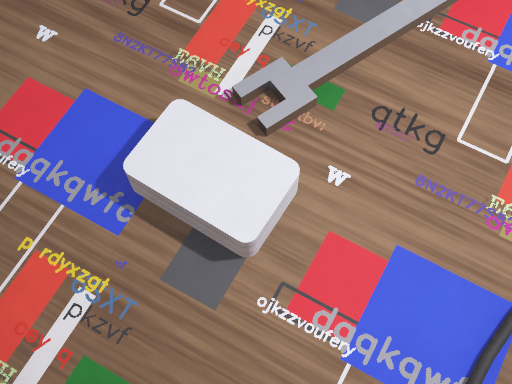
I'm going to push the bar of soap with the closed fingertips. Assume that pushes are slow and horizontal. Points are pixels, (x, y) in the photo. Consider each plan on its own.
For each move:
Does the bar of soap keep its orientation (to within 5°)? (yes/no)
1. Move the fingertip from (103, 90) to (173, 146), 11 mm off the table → yes
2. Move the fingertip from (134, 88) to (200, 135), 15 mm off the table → no
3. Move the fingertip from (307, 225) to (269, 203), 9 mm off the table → yes
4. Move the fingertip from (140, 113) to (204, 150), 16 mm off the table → no
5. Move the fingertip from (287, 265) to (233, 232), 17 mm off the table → no
